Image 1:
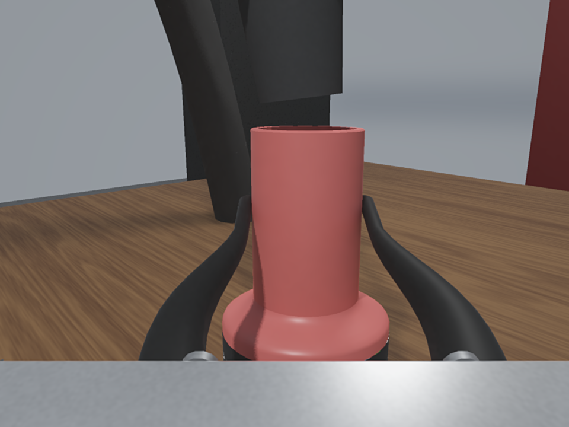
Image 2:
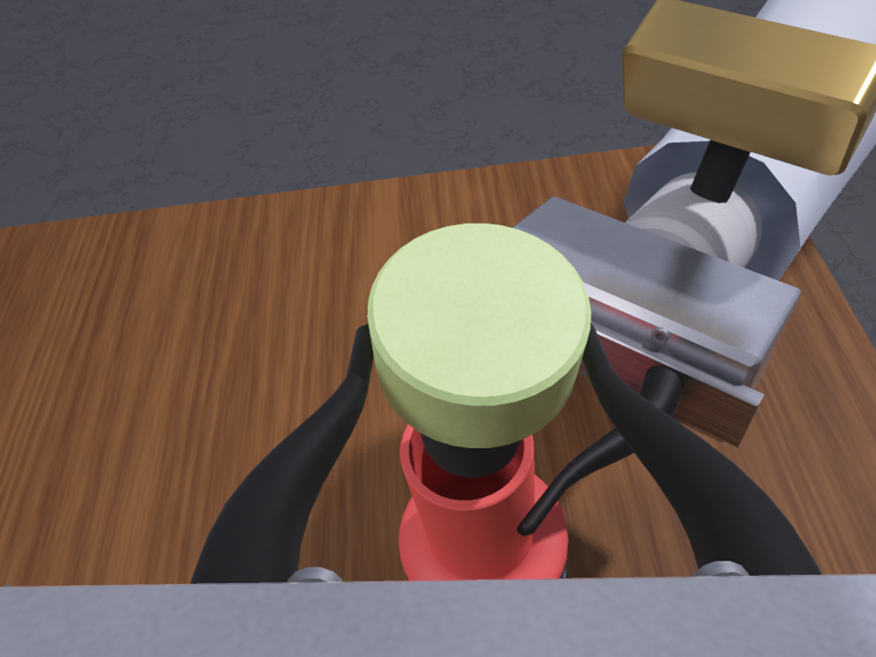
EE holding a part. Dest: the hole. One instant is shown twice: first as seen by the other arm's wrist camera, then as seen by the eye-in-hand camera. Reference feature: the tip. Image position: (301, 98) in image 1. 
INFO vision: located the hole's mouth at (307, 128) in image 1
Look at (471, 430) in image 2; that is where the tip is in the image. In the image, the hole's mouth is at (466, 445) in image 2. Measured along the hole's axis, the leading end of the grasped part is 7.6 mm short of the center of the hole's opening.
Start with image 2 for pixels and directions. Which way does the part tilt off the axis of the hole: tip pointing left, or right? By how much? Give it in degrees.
5° left

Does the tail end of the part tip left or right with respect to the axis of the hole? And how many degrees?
5° right

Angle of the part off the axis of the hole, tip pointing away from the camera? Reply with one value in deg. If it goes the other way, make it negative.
4
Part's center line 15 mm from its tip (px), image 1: (294, 37)
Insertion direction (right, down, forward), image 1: [0.00, 0.97, 0.23]
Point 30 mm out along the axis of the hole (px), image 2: (452, 371)
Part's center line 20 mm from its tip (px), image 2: (474, 384)
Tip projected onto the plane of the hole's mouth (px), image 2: (474, 447)
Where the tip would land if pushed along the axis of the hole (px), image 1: (300, 128)

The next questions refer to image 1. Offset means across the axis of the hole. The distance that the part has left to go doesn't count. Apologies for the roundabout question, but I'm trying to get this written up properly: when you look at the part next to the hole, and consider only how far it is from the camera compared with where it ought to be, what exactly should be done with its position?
Move it farther from the camera

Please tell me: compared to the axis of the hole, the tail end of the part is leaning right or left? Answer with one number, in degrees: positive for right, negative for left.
-7

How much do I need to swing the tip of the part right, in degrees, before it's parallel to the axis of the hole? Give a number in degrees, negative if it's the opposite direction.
-7
